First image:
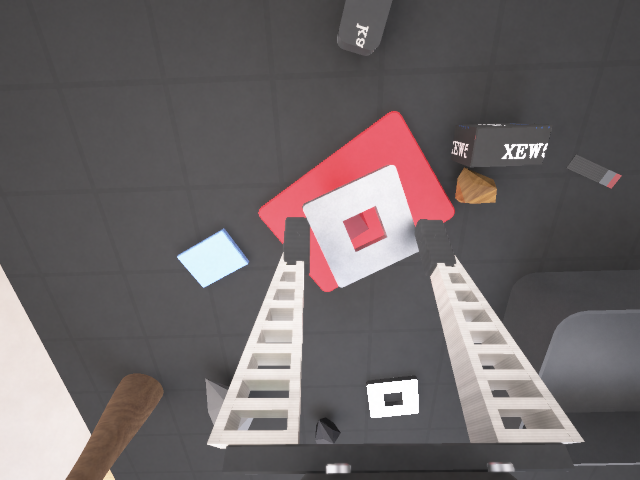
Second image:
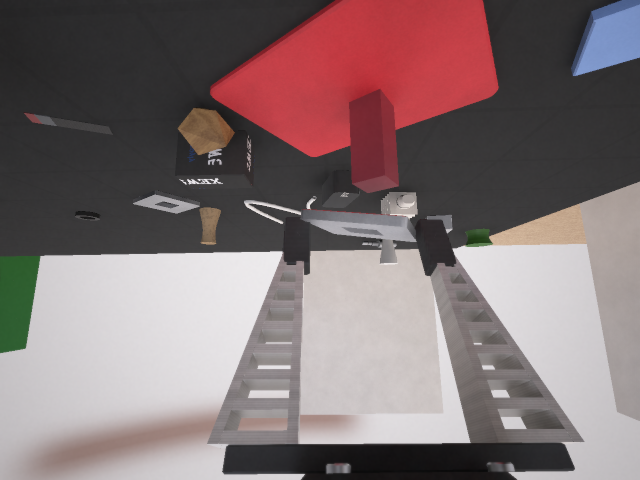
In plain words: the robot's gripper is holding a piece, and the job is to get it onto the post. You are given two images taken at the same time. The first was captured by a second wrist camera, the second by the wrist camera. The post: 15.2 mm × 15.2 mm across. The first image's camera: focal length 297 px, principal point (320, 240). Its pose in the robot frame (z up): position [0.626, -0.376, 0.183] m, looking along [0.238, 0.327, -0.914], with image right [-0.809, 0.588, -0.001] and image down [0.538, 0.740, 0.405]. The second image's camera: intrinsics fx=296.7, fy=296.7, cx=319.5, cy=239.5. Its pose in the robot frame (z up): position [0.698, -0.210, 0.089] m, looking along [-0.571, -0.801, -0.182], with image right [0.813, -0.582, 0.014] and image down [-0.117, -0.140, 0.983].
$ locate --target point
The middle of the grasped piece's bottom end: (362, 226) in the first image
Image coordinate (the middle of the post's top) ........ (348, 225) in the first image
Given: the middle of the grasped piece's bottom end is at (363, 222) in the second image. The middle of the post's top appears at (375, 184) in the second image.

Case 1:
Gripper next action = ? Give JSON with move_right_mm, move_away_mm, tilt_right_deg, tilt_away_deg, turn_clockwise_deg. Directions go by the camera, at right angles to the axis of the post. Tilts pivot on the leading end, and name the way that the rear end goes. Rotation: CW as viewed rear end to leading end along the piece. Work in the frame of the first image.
{"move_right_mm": -6.4, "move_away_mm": 3.6, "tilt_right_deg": -11, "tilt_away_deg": 3, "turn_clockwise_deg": -13}
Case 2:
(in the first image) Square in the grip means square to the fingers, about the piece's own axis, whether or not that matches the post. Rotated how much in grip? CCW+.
+24.8°
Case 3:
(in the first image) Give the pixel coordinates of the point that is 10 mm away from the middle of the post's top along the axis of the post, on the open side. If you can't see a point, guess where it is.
(350, 233)
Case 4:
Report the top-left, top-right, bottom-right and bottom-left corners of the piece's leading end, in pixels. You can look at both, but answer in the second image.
(299, 208), (407, 215), (418, 234), (335, 226)
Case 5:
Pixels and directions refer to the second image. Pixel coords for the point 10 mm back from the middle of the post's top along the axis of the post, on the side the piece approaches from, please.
(376, 207)
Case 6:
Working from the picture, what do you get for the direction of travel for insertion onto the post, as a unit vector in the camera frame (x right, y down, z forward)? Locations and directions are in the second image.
[-0.01, -0.98, 0.18]
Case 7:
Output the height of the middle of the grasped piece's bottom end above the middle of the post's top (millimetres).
15.3 mm
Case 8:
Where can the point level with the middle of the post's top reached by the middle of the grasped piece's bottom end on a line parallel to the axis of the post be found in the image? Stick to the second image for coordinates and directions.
(362, 189)
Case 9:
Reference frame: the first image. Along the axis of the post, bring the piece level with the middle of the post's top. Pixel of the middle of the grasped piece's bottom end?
(358, 215)
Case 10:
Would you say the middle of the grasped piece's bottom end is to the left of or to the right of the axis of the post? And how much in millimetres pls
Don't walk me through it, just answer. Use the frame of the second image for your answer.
left, 5.9 mm
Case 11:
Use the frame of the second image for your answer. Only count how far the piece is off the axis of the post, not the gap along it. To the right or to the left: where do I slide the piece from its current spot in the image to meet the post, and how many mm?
To the right, 5.9 mm
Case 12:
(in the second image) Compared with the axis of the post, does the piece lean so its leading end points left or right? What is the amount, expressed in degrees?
right, 10.1°
